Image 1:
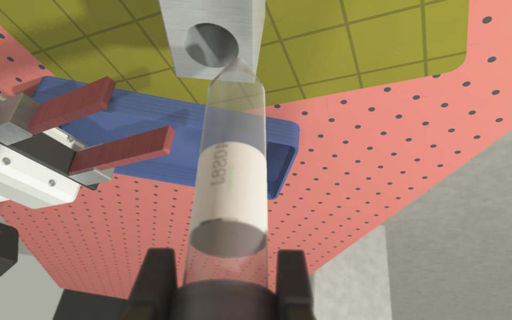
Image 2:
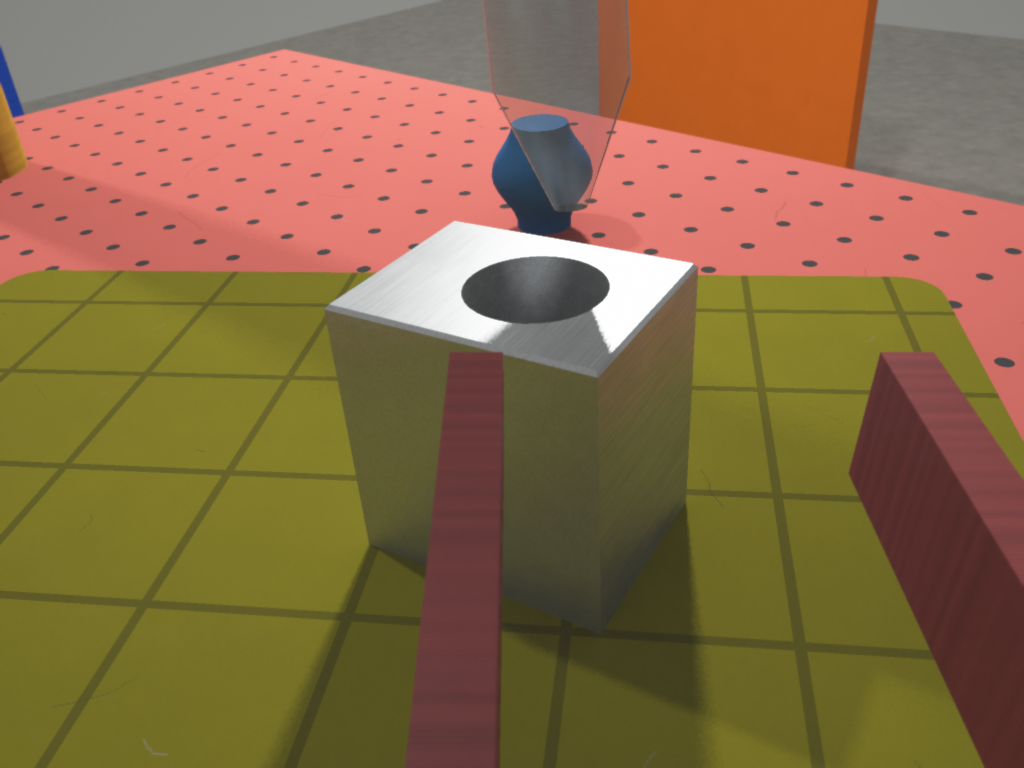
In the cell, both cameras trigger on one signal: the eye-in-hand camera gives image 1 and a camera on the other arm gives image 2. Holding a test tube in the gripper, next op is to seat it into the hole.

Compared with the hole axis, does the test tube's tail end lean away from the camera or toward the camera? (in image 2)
Away
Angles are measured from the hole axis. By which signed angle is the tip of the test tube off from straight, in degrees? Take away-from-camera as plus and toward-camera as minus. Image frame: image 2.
-8.6°
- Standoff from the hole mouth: 10 mm
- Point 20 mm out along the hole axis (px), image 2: [529, 184]
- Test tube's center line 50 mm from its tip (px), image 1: [233, 139]
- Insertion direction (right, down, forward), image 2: [0.06, 0.84, 0.54]
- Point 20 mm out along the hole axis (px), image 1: [203, 75]
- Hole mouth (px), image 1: [211, 46]
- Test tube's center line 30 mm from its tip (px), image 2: [558, 42]
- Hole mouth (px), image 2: [535, 287]
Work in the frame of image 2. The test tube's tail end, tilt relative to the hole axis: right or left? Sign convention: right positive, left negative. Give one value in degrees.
-2.6
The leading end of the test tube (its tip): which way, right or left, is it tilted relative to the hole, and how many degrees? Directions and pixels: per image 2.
Right, 2.6°
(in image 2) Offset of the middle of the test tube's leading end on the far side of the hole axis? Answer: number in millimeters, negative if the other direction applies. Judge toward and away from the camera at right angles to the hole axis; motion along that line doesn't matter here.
13
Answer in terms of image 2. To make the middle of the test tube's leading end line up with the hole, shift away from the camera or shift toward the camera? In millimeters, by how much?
Toward, 13 mm
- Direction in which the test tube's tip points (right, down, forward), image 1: [0.00, -0.77, 0.64]
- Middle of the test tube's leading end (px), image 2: [570, 207]
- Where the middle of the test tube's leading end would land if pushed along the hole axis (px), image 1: [240, 49]
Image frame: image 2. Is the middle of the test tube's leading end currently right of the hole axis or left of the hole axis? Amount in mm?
Right, 7 mm
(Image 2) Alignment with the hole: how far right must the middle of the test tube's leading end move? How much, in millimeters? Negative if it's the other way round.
-7
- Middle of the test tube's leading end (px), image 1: [238, 63]
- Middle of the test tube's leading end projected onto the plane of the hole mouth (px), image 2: [572, 255]
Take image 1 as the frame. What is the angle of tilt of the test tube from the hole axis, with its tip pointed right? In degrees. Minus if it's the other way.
-4.4
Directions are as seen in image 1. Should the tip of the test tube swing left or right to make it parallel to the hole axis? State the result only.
Right
